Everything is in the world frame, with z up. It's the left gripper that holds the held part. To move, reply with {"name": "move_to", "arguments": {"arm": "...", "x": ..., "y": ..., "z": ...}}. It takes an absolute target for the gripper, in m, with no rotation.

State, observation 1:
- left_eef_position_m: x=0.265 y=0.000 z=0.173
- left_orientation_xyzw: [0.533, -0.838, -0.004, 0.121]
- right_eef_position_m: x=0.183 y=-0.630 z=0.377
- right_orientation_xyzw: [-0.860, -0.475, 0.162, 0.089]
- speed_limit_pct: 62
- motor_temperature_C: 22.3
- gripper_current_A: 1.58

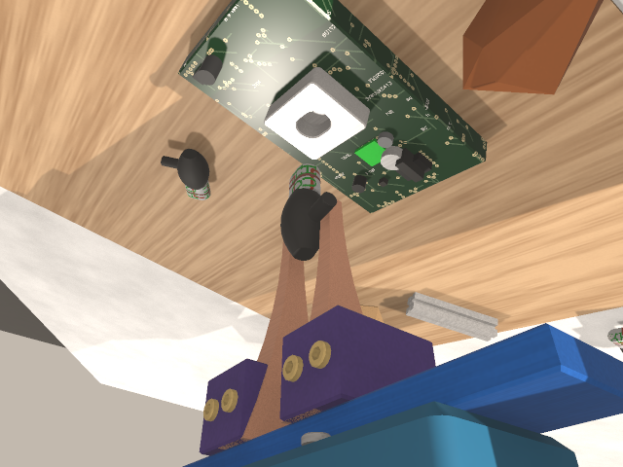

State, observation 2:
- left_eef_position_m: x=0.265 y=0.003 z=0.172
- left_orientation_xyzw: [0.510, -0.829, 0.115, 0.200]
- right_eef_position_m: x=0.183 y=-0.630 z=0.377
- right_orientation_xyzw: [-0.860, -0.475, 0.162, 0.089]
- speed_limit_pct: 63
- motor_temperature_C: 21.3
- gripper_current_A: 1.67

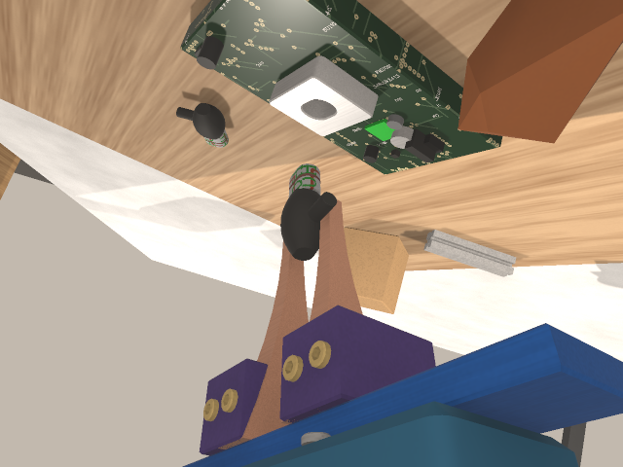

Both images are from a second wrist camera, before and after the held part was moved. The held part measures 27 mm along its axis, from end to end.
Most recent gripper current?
1.67 A
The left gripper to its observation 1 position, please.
{"name": "move_to", "arguments": {"arm": "left", "x": 0.265, "y": 0.000, "z": 0.173}}
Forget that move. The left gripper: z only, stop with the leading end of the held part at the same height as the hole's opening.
{"name": "move_to", "arguments": {"arm": "left", "x": 0.265, "y": 0.003, "z": 0.149}}
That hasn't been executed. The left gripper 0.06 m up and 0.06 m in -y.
{"name": "move_to", "arguments": {"arm": "left", "x": 0.265, "y": -0.057, "z": 0.232}}
